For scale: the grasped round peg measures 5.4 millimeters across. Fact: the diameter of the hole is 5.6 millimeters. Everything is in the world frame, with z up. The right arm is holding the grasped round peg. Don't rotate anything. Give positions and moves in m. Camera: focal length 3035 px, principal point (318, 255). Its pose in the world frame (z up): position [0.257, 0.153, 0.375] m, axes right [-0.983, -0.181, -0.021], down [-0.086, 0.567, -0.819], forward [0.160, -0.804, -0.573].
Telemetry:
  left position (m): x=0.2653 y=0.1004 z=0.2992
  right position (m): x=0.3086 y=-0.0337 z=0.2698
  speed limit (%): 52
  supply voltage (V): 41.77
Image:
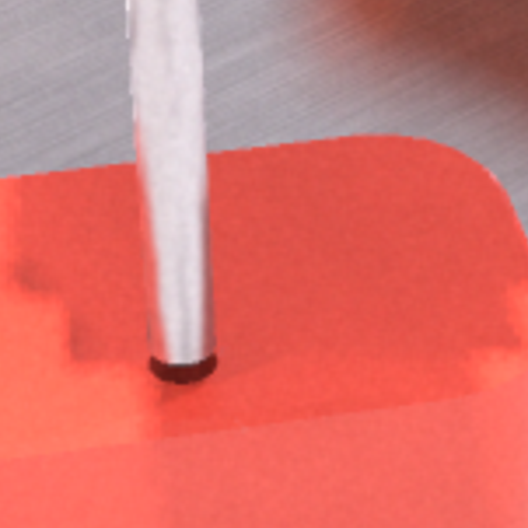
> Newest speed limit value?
52%
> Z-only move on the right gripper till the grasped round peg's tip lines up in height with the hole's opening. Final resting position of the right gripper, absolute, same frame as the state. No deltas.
x=0.3086 y=-0.0337 z=0.2680
